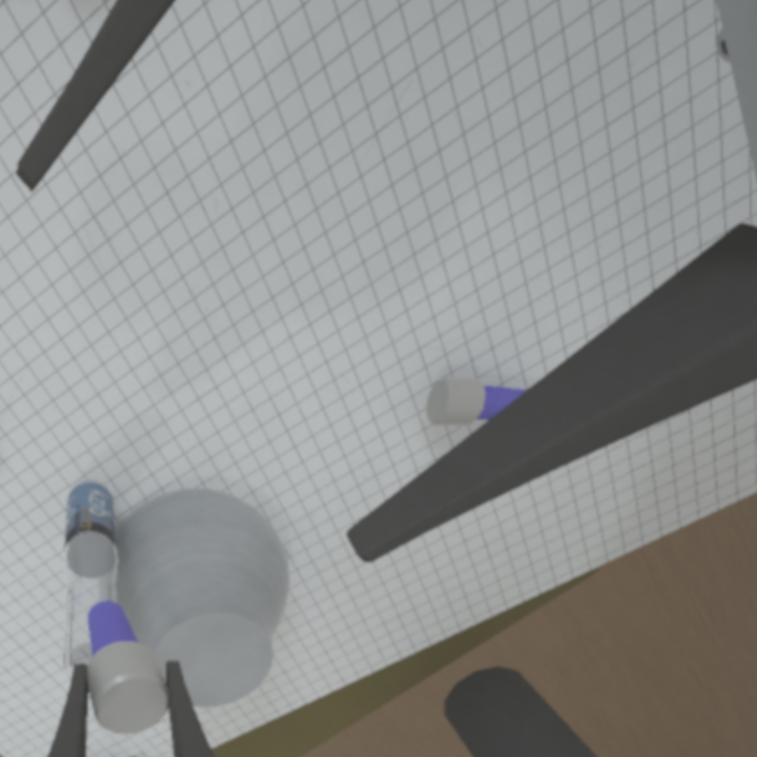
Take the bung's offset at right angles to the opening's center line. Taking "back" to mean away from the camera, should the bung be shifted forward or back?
back

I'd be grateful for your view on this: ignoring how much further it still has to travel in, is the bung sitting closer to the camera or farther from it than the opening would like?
closer

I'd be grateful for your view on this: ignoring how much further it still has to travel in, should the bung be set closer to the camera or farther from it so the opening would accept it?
farther

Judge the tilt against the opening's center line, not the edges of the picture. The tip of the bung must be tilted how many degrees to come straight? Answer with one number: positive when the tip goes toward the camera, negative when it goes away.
+4°

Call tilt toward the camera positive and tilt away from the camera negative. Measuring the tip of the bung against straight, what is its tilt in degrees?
-4°

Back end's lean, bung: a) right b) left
a

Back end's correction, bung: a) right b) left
b

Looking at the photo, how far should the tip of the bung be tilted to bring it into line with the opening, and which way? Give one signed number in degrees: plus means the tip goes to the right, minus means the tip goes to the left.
7°

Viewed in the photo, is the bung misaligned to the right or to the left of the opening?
Right
